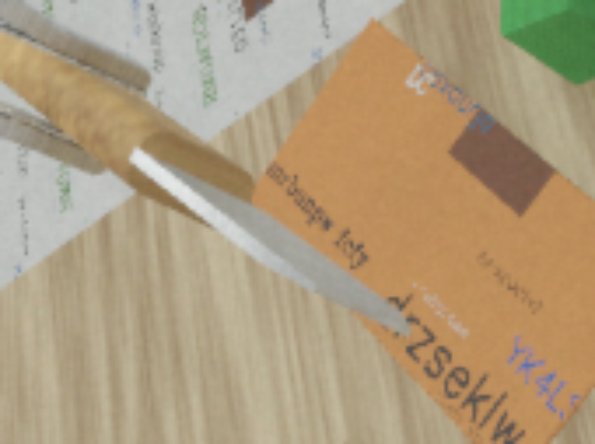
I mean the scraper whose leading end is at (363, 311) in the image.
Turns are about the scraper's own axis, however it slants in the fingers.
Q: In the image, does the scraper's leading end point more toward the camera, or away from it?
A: Toward

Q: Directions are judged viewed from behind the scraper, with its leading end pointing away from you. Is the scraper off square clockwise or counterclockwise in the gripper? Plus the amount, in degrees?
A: Counterclockwise, 3°
